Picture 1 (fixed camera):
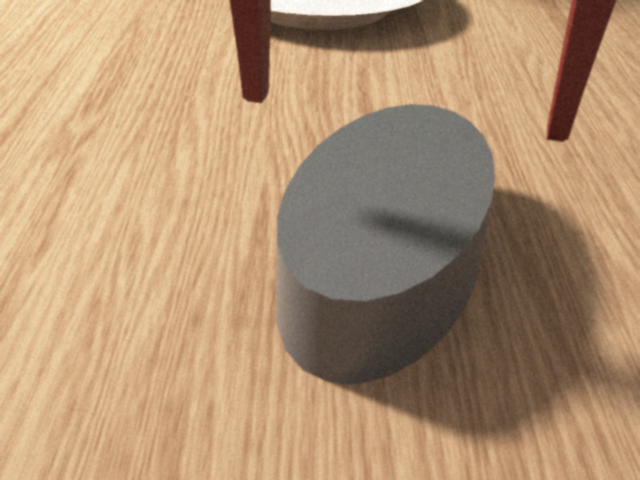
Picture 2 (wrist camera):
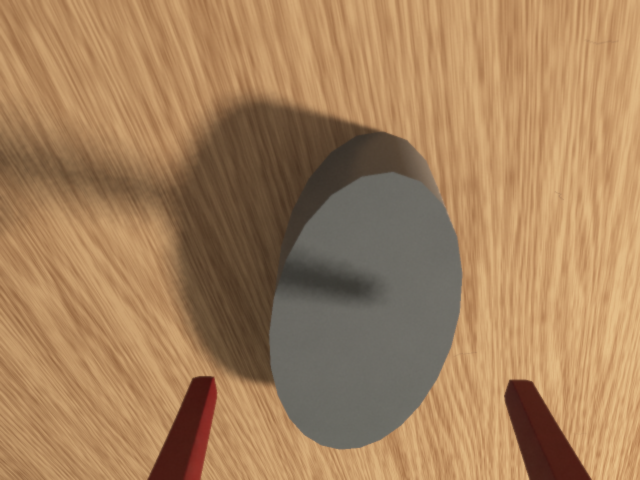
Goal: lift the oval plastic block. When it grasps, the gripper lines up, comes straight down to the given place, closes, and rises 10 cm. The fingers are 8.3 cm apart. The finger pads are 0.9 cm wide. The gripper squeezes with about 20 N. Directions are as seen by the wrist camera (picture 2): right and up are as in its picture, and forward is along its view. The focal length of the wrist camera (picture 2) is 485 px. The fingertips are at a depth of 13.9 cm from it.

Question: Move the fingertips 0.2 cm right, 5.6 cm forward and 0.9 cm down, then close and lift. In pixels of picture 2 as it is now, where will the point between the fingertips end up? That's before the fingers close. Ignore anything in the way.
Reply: (354, 367)

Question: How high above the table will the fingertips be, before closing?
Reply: 1.8 cm

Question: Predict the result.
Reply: It's held firmly, and lifts cleanly.

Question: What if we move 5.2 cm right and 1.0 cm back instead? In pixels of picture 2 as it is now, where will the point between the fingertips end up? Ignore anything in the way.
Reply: (560, 397)

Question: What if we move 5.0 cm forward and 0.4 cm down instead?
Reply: (349, 358)

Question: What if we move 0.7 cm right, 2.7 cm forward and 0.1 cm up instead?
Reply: (374, 361)

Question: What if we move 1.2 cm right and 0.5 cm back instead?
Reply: (404, 392)
